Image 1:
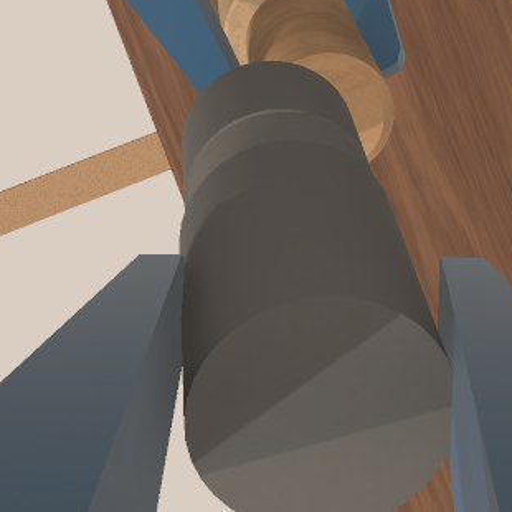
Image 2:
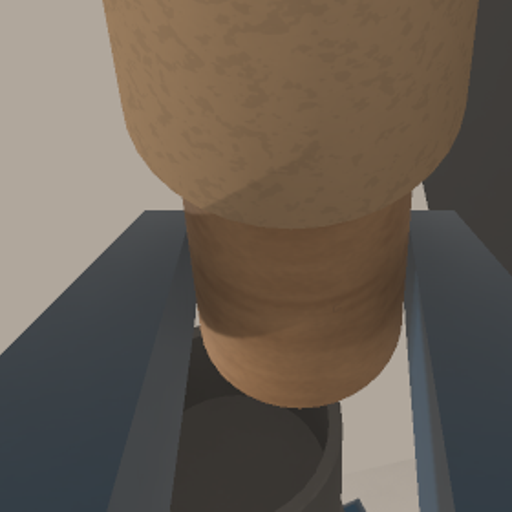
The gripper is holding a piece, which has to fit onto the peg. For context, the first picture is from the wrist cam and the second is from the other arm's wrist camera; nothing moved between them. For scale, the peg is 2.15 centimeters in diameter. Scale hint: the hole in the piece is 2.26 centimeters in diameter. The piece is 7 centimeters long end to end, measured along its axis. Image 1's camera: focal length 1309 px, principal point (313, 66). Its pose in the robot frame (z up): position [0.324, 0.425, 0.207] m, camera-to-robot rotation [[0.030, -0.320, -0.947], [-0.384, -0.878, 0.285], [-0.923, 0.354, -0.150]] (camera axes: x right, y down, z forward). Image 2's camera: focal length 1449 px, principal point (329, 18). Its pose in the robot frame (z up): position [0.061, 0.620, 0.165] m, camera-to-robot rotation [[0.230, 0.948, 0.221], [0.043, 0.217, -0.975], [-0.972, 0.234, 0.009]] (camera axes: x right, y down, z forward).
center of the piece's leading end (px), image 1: (268, 141)
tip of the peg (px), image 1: (328, 121)
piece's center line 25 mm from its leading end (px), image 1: (283, 216)
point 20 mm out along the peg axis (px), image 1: (345, 174)
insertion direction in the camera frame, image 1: [-0.11, -0.34, 0.94]
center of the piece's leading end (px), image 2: (226, 423)
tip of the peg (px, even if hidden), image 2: (301, 322)
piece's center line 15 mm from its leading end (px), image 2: (233, 478)
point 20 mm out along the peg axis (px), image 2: (304, 405)
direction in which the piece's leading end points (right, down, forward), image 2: [0.00, -0.65, -0.76]
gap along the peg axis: 11.3 mm
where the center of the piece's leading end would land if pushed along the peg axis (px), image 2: (220, 376)
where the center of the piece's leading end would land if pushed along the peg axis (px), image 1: (263, 113)
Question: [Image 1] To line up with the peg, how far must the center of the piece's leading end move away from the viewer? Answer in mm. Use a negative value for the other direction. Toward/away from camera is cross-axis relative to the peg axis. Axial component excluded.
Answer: 4.1
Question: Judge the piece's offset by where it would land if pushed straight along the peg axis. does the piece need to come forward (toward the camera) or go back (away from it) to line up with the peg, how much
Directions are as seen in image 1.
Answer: back, 4.1 mm
